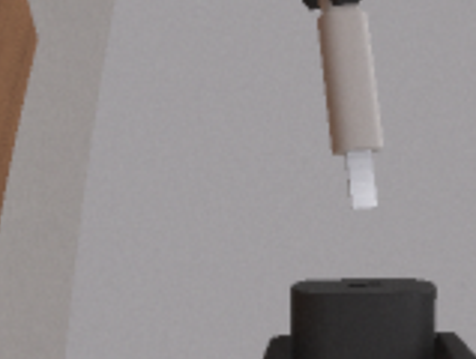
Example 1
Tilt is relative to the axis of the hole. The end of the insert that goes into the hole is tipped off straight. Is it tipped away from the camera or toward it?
toward
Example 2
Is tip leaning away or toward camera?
toward
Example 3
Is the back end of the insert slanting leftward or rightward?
It slants leftward.
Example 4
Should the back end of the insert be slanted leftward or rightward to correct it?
It should be slanted rightward.
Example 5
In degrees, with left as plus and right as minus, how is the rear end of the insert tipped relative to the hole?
+7°
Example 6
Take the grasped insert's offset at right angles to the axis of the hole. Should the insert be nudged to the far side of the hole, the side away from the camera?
No
